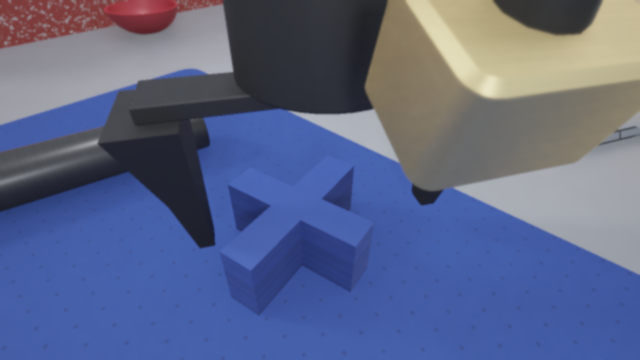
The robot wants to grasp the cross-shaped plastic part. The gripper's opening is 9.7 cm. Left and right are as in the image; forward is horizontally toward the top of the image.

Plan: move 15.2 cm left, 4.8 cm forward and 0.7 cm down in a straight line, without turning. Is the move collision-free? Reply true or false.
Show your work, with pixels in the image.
Path of the gripper's tip: (322, 217) to (60, 165)
Height above the table: 1.7 cm to 1.1 cm
After 3.3 cm, a finger hits the cross-shaped plastic part at (351, 187).
Answer: false
